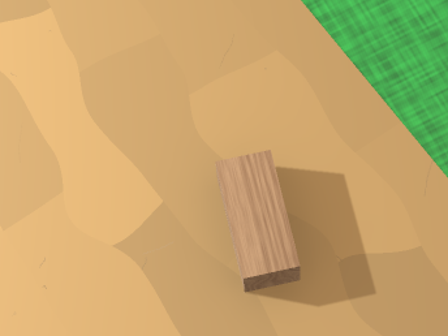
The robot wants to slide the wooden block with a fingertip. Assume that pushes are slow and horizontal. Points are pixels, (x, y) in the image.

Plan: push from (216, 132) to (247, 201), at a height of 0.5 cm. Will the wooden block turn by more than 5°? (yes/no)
no
